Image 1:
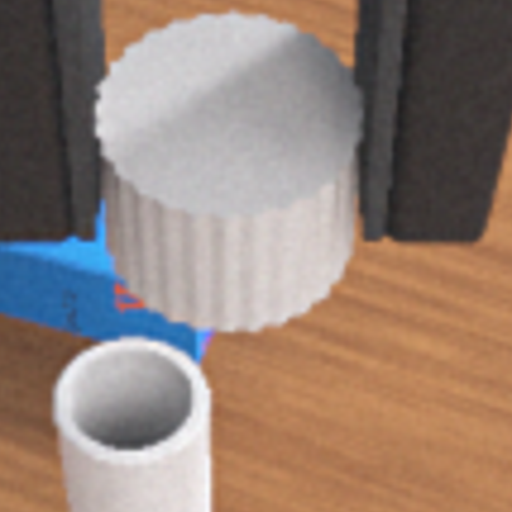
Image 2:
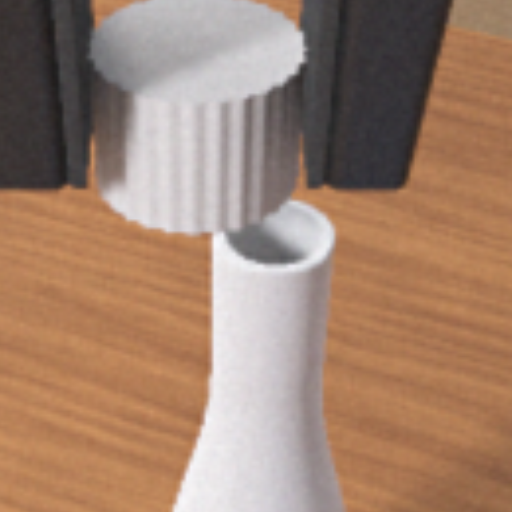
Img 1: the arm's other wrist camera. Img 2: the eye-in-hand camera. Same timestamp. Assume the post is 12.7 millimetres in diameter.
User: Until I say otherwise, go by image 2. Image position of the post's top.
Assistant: (274, 233)
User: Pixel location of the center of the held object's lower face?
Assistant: (197, 173)
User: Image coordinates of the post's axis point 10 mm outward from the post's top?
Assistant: (278, 153)
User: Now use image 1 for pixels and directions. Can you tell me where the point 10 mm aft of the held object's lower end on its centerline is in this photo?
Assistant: (229, 143)
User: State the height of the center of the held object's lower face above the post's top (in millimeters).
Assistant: 12.5 mm
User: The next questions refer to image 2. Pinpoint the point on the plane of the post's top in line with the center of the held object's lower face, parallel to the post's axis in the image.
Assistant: (197, 276)
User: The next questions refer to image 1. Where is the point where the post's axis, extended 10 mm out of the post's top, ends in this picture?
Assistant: (124, 321)
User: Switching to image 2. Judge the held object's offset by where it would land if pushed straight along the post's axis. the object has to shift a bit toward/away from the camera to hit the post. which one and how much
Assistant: away, 7.2 mm
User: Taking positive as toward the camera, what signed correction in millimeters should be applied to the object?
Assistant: -7.2 mm
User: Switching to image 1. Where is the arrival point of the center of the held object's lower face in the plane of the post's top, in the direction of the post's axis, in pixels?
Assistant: (229, 332)
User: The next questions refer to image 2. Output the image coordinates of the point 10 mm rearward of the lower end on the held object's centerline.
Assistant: (197, 78)
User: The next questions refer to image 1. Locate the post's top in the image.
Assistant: (130, 398)
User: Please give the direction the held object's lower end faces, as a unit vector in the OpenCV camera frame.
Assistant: [0.00, 0.44, 0.90]
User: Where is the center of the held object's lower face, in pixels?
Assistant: (229, 232)
